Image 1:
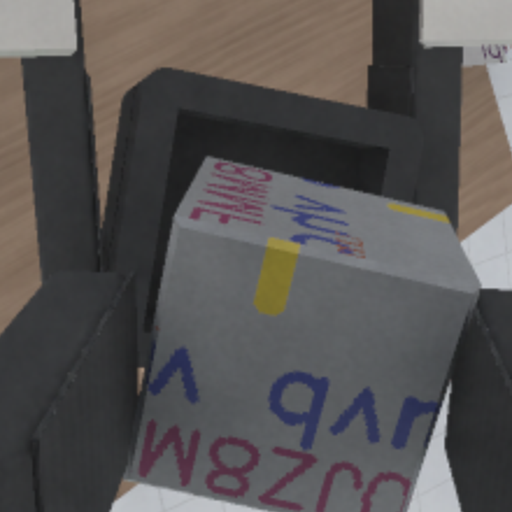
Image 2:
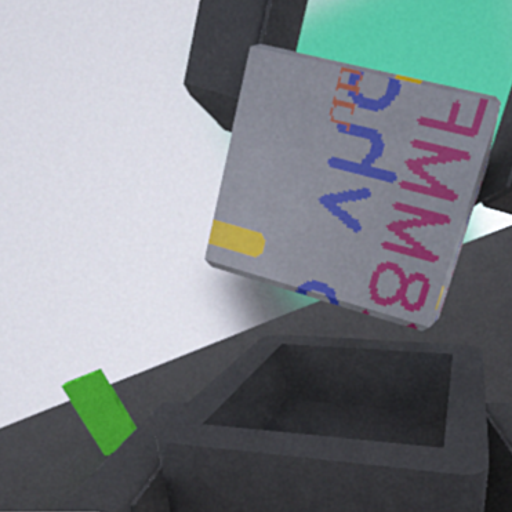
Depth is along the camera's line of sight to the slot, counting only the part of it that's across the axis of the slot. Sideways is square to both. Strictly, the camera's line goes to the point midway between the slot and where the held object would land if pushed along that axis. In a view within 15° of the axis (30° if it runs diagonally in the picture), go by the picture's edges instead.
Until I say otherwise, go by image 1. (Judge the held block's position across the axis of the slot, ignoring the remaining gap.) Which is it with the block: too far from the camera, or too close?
Too far from the camera, 4.0 mm.
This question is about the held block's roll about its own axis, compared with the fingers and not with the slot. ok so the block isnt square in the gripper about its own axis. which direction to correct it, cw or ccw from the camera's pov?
ccw
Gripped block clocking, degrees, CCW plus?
-11°
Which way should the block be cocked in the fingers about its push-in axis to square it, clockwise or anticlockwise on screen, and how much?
anticlockwise, 11°
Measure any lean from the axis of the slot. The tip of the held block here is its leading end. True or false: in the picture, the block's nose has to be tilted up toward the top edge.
False
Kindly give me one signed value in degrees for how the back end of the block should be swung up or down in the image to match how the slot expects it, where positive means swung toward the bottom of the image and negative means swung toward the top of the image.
-18°
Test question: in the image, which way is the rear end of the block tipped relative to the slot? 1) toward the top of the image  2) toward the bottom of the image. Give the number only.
2
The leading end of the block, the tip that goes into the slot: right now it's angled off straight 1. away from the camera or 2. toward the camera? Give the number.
1
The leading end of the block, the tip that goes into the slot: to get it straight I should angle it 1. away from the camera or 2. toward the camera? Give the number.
2
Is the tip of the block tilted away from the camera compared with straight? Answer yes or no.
yes
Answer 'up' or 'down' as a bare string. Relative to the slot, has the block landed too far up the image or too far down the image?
down
